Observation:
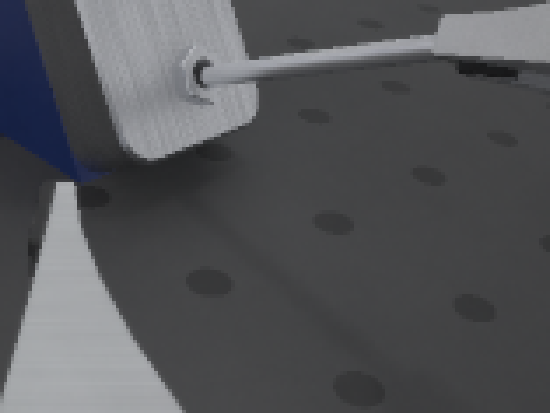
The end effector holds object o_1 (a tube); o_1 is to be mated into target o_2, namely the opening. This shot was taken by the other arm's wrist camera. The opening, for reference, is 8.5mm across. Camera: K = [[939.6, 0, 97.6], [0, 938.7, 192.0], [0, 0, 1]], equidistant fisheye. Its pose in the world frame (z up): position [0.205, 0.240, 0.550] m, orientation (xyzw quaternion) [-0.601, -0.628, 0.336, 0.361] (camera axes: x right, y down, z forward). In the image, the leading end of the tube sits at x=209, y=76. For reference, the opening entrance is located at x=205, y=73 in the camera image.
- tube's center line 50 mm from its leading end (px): x=336, y=59
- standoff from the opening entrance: 2.1 mm
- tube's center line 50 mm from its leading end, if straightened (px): x=338, y=41
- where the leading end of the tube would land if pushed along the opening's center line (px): x=205, y=77
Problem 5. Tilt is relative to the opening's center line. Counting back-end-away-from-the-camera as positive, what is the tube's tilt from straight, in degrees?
-3 degrees
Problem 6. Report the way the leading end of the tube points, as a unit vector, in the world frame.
[-0.70, -0.56, -0.45]
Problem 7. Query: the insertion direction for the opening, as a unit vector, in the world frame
[-0.64, -0.57, -0.52]
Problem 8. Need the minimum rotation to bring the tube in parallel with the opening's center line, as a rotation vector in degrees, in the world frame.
[2, -5, 2]
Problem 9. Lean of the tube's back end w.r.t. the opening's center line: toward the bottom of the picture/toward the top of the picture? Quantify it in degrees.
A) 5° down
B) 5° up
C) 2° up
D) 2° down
A
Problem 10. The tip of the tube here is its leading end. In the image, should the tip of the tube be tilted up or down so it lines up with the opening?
down
